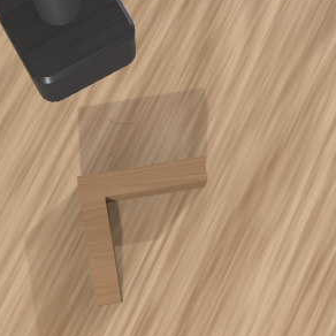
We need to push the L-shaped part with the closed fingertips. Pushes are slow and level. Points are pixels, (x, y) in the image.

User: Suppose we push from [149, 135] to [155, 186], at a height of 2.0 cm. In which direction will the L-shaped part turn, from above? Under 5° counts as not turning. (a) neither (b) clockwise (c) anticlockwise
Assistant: b
